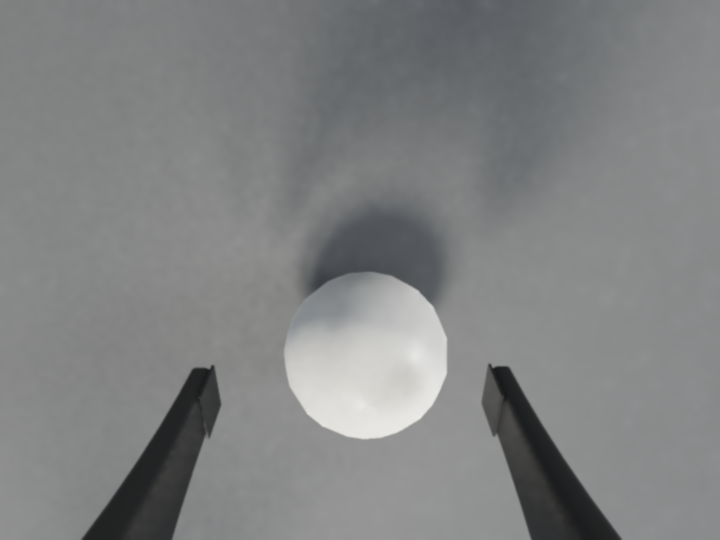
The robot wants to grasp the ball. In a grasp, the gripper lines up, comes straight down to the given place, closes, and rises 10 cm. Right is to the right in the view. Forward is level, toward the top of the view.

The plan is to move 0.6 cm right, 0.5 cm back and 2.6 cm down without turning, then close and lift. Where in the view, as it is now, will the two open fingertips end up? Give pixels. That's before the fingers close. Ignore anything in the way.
(255, 347) and (480, 346)

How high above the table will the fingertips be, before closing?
4.0 cm

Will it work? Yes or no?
Yes

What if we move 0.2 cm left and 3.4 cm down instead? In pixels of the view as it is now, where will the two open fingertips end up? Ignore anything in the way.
(236, 323) and (456, 323)

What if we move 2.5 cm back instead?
(228, 441) and (475, 439)
